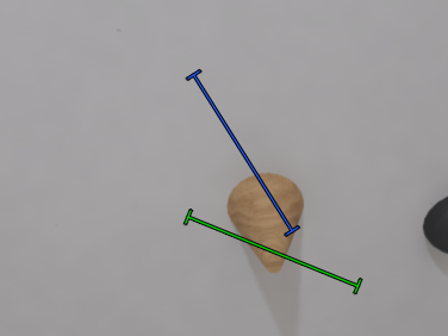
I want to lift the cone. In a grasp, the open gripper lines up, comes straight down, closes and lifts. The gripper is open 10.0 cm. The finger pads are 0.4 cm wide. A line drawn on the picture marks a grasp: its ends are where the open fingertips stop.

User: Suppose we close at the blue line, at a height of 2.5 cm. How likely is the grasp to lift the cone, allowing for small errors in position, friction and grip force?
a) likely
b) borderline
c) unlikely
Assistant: c
